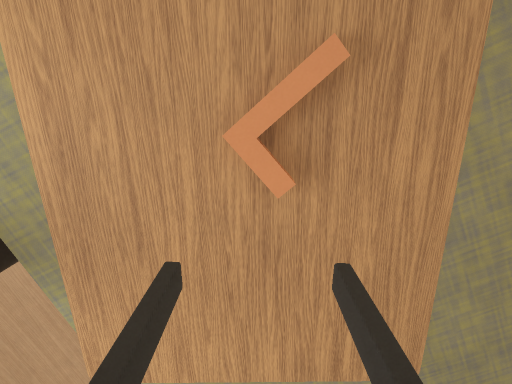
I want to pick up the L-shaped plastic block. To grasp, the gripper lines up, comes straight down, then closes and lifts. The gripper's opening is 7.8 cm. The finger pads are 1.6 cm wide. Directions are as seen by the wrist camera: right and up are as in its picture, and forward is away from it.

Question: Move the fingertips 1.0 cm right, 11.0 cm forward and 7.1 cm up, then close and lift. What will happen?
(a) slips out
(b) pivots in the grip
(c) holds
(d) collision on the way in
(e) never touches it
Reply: c

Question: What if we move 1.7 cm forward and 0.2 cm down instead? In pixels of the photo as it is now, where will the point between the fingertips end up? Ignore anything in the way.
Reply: (257, 270)

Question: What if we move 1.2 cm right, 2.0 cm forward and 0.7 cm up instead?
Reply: (277, 252)

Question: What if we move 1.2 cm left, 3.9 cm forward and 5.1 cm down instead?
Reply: (239, 334)
